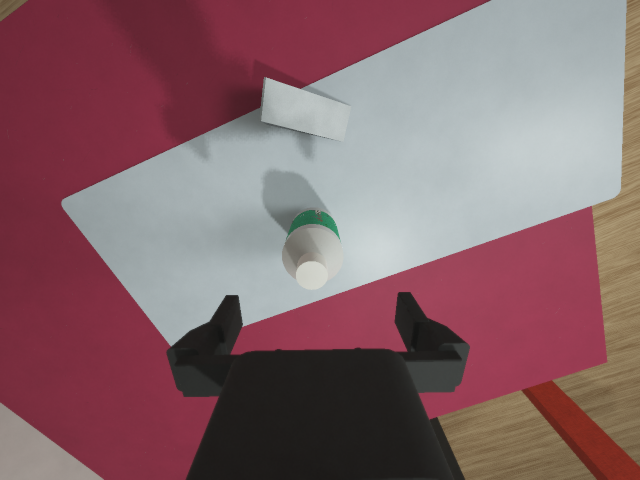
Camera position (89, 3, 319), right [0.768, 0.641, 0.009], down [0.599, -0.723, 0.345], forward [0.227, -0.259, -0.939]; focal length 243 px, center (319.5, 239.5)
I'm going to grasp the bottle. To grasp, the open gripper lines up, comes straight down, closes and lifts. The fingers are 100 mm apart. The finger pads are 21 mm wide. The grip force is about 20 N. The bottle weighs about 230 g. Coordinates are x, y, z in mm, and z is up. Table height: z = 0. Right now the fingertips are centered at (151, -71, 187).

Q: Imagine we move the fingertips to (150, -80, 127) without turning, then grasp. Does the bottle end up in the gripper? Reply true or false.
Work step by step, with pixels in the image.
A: Open fingertips: (254, 275) and (367, 273)
Their height above the table: 127 mm
Way in: clear.
The fingers overlap it by 4 mm from their tips.
Width at the pads: 27 mm
Once gripped, the pads press on it head-on.
Weight: about 230 g
Center of mass: (313, 243), 1 mm horizontally from the middle of where it's gripped
The pads can hold that.
Answer: true
